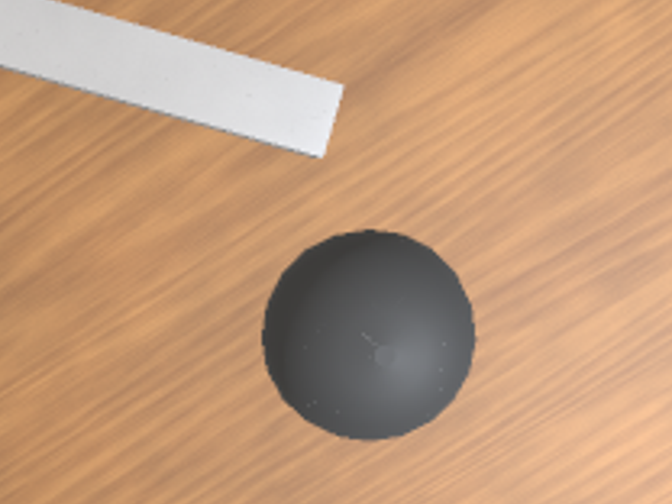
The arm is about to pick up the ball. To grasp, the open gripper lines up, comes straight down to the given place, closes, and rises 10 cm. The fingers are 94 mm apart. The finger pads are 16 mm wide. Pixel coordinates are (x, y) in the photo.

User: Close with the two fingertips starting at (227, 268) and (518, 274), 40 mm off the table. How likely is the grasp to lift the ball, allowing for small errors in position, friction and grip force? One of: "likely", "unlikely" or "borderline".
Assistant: borderline
